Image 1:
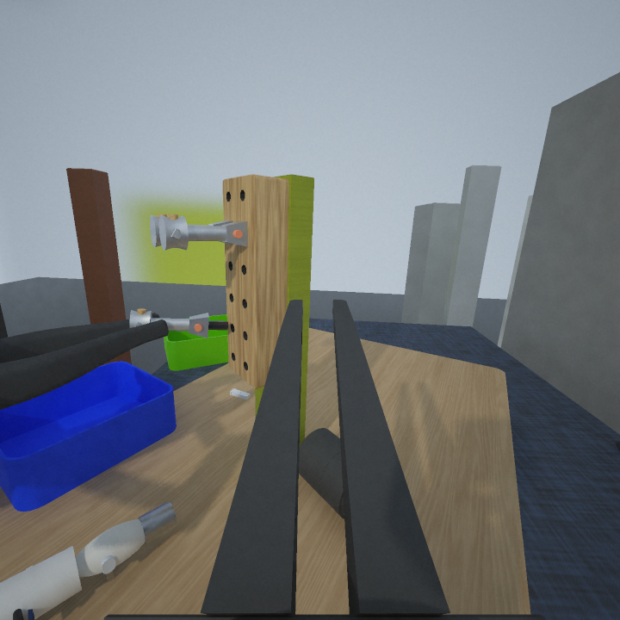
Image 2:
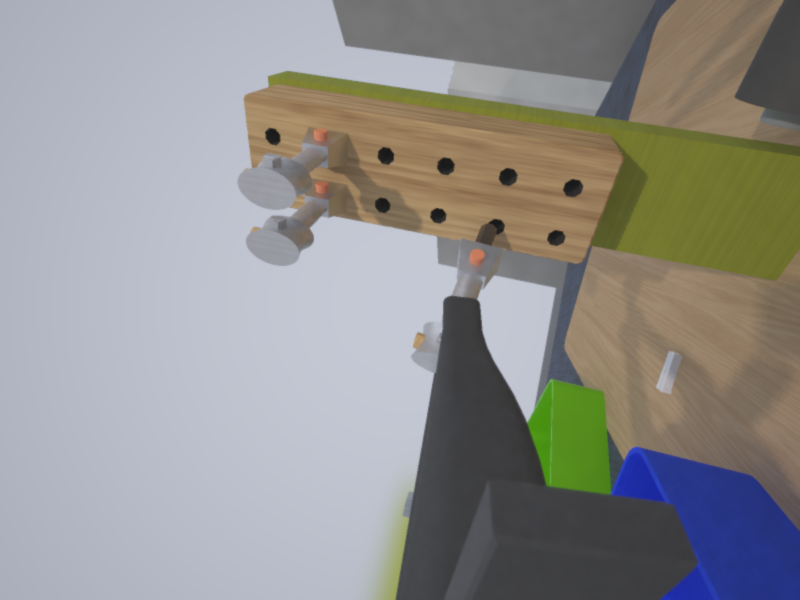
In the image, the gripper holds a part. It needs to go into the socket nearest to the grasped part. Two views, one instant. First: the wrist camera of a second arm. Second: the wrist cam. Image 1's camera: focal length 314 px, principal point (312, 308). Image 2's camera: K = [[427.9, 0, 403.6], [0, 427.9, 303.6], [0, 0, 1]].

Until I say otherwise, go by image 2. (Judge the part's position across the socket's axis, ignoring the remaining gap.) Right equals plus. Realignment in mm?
3.0 mm
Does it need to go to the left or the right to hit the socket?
right
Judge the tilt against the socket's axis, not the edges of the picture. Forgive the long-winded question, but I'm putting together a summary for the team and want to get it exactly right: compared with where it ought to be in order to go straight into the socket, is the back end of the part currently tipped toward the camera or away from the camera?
Away
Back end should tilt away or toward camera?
toward
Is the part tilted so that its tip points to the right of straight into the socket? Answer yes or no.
yes
